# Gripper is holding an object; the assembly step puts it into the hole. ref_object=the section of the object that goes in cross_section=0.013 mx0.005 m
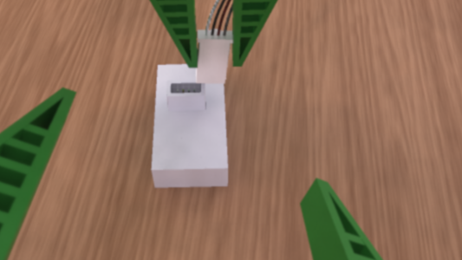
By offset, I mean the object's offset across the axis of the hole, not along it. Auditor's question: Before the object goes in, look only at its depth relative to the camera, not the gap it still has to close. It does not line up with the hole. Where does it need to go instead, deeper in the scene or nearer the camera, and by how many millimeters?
Nearer the camera, 2 mm
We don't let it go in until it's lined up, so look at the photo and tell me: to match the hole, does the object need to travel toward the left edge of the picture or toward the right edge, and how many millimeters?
Toward the left edge, 11 mm
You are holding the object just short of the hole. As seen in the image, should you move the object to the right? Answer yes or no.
No
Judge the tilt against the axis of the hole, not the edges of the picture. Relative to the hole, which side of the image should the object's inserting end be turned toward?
Right
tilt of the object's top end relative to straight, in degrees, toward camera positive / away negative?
-3°
